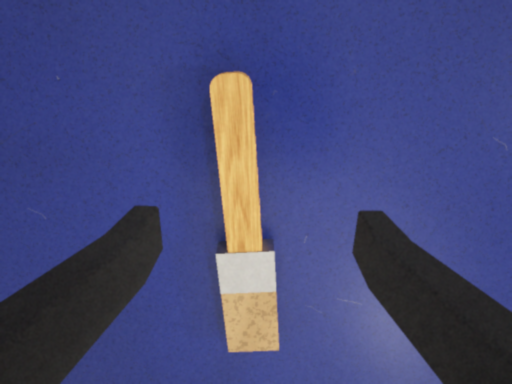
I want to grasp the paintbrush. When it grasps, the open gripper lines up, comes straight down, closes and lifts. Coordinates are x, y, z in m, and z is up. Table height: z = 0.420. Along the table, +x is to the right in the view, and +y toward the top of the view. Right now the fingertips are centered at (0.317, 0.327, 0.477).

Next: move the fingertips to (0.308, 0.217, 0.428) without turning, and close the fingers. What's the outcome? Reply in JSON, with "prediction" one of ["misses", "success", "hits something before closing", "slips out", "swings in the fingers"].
{"prediction": "success"}

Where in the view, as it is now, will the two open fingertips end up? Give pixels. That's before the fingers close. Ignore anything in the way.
(188, 345) and (300, 348)

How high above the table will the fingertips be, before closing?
0.008 m
